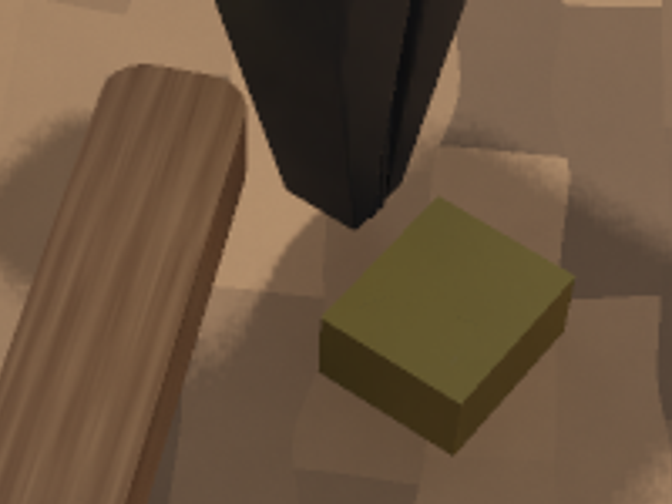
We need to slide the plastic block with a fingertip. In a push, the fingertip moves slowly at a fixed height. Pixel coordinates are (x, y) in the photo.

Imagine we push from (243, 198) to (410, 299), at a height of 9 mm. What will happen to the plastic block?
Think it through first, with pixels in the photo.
In the photo, it goes mostly right.
The center of mass is at (445, 324).
The push's line passes through the center of mass.
Pushing right, through the center of mass, slides it with almost no turn.
Answer: It slides along with almost no turn.
